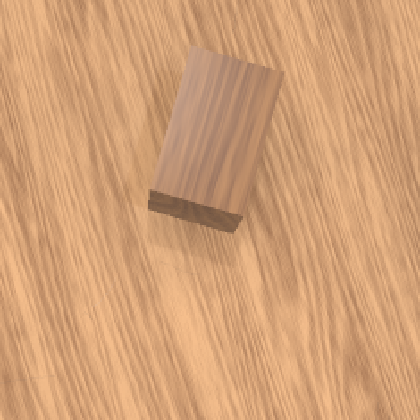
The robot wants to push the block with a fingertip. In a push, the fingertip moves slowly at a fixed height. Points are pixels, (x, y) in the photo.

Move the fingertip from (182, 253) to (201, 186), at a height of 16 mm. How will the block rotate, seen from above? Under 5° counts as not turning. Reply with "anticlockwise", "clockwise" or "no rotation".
no rotation
